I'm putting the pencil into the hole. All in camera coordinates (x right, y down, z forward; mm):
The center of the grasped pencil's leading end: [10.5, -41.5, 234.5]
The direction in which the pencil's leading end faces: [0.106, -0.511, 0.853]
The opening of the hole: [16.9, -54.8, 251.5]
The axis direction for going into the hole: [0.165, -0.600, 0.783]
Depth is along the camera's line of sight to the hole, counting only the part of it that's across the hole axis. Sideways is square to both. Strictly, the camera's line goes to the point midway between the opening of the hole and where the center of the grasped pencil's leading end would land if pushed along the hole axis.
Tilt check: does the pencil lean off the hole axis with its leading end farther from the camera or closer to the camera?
Farther

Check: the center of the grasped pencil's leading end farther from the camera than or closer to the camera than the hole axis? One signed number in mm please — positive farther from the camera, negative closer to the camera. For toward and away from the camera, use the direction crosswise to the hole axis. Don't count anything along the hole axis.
1

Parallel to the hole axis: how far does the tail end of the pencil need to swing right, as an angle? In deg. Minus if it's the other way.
-2

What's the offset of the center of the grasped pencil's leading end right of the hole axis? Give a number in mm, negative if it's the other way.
-3
